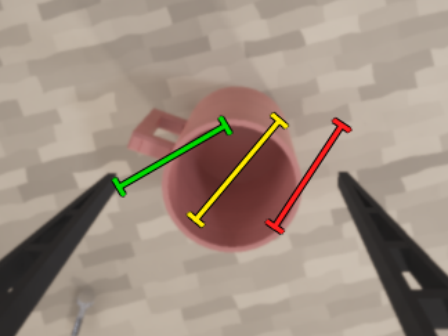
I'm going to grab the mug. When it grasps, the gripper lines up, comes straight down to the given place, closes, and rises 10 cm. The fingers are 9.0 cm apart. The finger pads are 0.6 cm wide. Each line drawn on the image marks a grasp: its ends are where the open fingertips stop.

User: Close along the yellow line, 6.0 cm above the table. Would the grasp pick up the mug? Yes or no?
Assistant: Yes
